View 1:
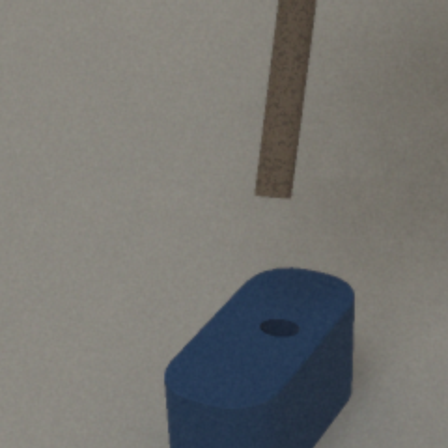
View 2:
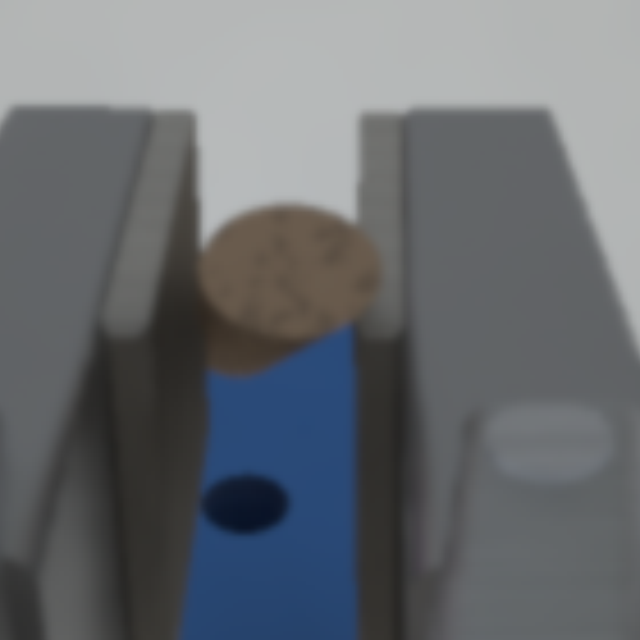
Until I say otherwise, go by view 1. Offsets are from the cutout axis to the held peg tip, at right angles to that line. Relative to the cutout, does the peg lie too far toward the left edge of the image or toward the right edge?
It lies too far toward the left edge.

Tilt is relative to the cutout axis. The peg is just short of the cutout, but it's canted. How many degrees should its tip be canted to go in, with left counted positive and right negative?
-8°

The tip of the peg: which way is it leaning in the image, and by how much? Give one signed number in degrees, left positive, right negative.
8°

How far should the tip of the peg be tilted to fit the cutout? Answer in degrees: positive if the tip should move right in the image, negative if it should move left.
+8°

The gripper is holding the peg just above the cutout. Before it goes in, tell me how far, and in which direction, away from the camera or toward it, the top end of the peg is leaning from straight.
28 degrees, away from the camera

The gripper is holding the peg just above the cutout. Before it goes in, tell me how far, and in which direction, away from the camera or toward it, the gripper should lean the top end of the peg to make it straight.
28 degrees, toward the camera

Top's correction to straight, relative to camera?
28° toward the camera.
